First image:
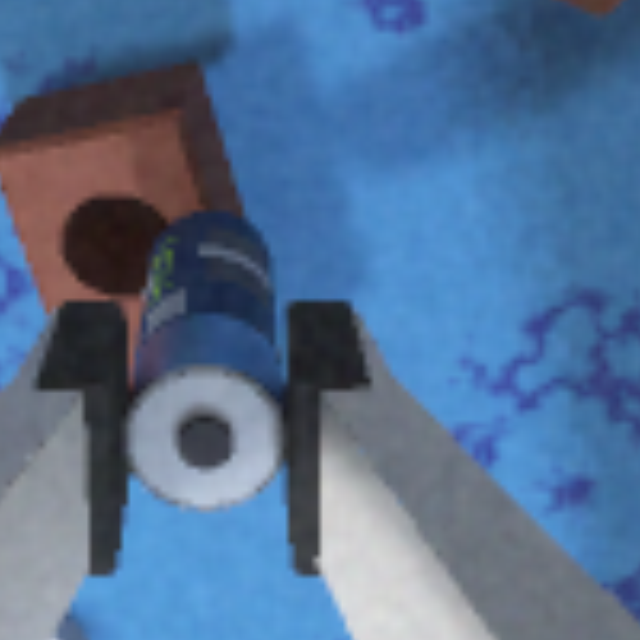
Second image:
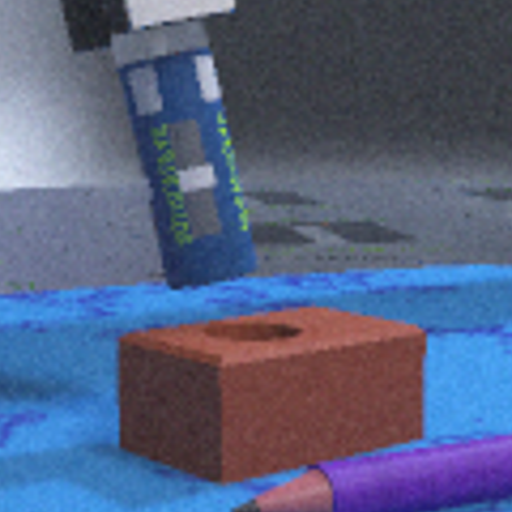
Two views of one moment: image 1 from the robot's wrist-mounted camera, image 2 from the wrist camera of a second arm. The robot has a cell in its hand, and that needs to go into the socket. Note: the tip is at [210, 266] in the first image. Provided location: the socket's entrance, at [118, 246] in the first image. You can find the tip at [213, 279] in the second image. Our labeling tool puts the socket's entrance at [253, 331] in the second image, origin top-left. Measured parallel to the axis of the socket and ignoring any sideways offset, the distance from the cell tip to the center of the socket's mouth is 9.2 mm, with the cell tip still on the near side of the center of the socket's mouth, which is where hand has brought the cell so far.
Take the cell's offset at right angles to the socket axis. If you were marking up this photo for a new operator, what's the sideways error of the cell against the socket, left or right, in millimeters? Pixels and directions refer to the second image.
Left, 8.7 mm
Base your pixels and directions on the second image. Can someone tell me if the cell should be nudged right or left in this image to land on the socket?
It should be nudged right.
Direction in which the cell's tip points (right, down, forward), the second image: [0.22, 0.95, 0.20]
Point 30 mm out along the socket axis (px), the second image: [251, 192]
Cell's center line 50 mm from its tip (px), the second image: [164, 62]
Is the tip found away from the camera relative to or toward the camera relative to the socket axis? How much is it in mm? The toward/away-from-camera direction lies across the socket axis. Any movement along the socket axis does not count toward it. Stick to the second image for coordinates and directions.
Away, 15.7 mm
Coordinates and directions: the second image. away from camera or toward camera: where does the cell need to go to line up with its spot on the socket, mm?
toward camera, 15.7 mm
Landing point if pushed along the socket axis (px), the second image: [213, 319]
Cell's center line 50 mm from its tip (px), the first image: [207, 379]
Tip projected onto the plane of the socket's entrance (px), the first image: [216, 242]
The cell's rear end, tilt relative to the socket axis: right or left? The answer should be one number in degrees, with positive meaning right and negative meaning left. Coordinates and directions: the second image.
-11
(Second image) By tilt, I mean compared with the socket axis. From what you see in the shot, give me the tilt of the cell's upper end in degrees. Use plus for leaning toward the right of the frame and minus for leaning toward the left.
-11°
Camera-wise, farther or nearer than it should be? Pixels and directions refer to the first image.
Nearer
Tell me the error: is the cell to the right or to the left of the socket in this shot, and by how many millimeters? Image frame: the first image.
To the right, 16.6 millimeters
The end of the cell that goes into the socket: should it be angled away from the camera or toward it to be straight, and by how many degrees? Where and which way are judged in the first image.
Toward the camera, 11°
